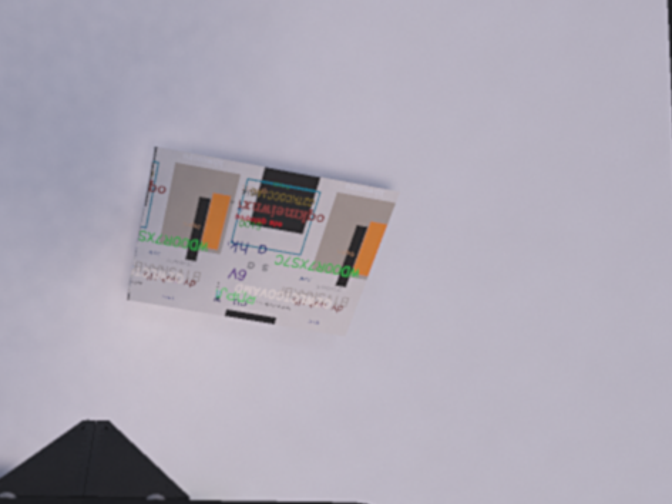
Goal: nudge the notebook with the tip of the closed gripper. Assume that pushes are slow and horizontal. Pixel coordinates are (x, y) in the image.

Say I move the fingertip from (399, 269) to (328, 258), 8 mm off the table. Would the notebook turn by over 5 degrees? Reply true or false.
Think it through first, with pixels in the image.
In the image, it goes mostly left.
The center of mass is at (254, 246).
The push's line passes through the center of mass.
Pushing left, through the center of mass, slides it with almost no turn.
Answer: false
